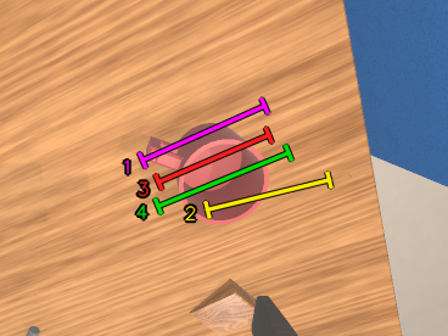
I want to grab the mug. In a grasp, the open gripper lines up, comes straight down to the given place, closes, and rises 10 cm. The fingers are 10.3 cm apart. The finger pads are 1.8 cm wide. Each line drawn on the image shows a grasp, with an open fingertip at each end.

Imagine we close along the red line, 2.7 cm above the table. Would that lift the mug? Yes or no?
Yes
